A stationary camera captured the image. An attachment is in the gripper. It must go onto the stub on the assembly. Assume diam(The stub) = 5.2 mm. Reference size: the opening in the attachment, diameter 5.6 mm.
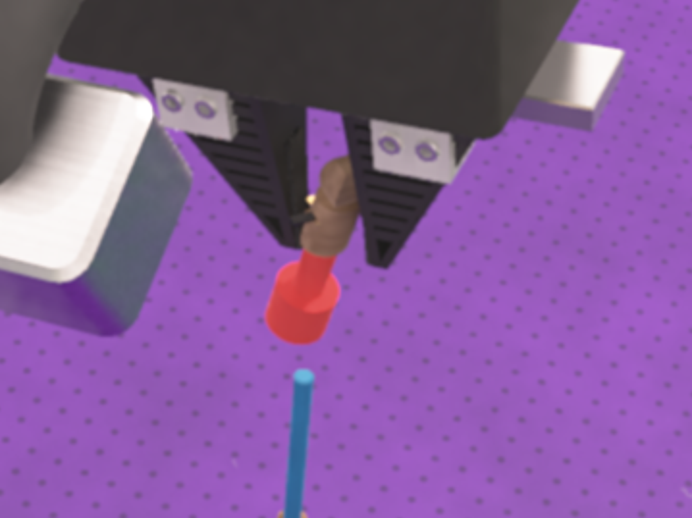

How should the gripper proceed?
Tilt the attachment's upper end 10° left and 4° away from the camera, pivoting on its bottom. Shift the attachment 3.2 mm right. Then push it straight on.
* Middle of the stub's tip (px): (304, 375)
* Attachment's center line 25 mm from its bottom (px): (319, 255)
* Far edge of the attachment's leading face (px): (297, 297)
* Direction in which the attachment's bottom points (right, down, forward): [-0.23, 0.56, 0.79]
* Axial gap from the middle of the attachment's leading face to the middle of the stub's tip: 20.0 mm
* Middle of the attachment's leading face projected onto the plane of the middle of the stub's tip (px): (291, 375)
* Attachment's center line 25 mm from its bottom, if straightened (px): (301, 247)
